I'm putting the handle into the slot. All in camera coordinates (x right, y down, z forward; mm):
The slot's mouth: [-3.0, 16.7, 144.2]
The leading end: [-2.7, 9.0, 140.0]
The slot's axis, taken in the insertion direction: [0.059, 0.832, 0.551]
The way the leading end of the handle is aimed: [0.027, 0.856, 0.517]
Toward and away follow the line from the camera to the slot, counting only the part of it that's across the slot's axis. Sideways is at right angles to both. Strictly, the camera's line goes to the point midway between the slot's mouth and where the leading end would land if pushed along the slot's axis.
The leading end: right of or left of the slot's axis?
right
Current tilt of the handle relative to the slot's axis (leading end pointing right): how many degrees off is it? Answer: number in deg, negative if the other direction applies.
-2
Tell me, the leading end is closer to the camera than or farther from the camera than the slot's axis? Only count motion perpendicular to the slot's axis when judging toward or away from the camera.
farther
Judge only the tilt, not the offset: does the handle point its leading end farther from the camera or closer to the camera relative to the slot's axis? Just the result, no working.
closer
